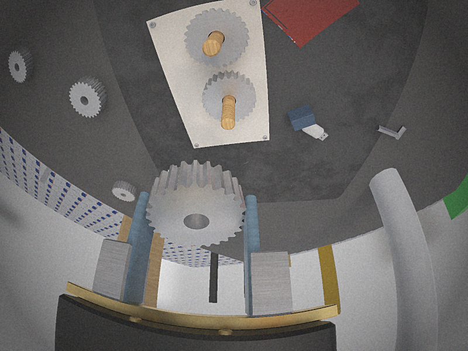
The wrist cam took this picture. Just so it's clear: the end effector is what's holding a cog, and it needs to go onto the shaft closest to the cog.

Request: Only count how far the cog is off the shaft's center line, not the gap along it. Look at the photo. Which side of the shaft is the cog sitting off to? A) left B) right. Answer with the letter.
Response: A
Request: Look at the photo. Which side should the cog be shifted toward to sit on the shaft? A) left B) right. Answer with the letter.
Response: B
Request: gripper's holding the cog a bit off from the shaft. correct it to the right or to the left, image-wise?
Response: to the right
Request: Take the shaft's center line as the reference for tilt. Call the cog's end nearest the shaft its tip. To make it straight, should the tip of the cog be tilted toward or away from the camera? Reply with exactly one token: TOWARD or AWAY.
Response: TOWARD
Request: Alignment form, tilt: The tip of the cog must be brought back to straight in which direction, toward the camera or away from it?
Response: The tip must be brought back 15° toward the camera.
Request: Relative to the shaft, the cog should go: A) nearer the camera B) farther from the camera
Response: A
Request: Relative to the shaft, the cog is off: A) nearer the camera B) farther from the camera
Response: B
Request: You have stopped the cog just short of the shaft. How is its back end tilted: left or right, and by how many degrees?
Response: Right, 6°
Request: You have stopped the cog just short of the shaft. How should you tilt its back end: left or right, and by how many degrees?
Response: Left, 6°
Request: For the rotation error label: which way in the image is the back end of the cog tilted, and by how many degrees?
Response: Right, 6°
